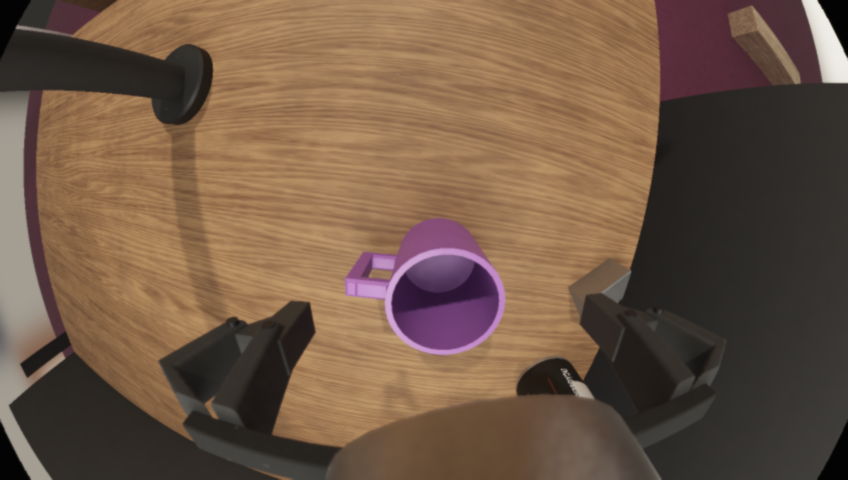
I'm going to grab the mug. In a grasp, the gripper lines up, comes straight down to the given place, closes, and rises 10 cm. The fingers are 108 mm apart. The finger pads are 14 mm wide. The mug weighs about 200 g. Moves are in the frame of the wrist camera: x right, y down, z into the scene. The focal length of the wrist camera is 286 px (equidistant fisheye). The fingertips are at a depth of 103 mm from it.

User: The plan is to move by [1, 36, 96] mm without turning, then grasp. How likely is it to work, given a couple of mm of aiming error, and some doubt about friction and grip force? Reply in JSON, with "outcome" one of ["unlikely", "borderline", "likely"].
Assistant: {"outcome": "unlikely"}

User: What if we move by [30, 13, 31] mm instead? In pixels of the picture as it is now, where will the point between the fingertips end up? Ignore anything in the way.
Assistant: [506, 325]

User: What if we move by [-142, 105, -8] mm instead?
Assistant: [203, 466]

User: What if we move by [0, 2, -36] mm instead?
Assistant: [467, 367]

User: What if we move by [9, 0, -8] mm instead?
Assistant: [480, 325]

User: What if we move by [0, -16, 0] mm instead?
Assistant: [453, 278]

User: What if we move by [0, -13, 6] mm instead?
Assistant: [452, 284]

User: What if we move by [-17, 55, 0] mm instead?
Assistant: [409, 437]

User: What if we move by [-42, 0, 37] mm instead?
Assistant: [361, 298]
